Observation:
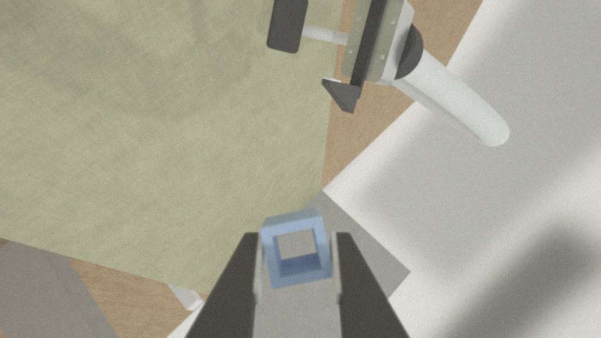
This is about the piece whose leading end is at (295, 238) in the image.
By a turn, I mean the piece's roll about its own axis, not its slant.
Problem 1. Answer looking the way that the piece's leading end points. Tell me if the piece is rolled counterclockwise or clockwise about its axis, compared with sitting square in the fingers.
Counterclockwise

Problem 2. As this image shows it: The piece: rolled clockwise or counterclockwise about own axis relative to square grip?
Counterclockwise

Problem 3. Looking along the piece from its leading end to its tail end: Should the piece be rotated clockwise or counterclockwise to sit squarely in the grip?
Counterclockwise

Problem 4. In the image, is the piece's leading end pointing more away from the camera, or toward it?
Away

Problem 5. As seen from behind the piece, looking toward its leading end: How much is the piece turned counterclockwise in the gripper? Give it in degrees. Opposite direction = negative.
11
